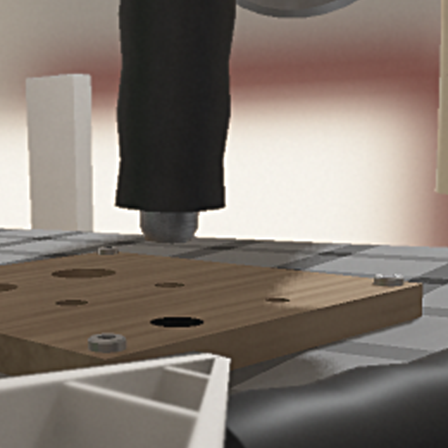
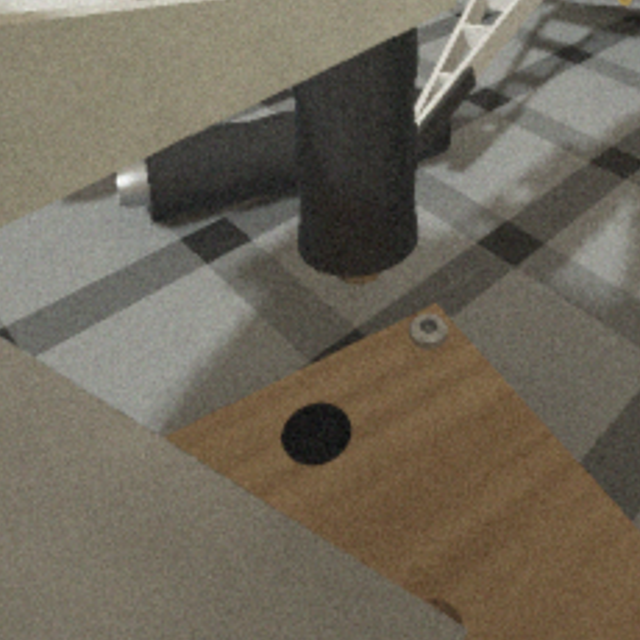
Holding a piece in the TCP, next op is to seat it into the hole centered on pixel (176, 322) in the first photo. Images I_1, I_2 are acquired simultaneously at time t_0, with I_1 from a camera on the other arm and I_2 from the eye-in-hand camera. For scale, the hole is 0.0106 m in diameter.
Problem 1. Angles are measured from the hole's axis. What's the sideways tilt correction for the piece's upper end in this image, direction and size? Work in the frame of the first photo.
Left, 2.5°
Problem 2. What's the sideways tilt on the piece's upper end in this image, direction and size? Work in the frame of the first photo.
Right, 2.5°
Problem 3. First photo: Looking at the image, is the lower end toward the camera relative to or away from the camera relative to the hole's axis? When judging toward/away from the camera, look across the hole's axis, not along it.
toward
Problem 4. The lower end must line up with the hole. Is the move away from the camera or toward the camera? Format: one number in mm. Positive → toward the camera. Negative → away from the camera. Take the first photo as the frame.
-15.7
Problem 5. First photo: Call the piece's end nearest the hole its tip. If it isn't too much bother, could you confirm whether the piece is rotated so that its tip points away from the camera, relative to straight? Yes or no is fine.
Yes
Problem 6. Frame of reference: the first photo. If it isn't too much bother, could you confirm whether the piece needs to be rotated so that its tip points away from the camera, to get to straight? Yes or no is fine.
No
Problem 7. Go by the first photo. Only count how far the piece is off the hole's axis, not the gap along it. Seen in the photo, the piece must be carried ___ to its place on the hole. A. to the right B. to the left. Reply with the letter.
A
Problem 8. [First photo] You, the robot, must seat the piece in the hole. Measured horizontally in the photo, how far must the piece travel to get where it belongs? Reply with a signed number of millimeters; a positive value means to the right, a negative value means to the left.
+1.5 mm
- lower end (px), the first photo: [168, 239]
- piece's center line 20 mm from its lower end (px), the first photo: [172, 123]
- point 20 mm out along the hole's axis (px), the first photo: [176, 220]
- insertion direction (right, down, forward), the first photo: [0.04, 0.98, 0.19]
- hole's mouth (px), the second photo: [316, 432]
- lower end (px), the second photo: [359, 268]
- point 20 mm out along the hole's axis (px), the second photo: [315, 330]
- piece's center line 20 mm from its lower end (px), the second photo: [357, 160]
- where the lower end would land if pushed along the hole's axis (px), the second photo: [358, 353]
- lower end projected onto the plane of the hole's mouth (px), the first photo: [168, 339]
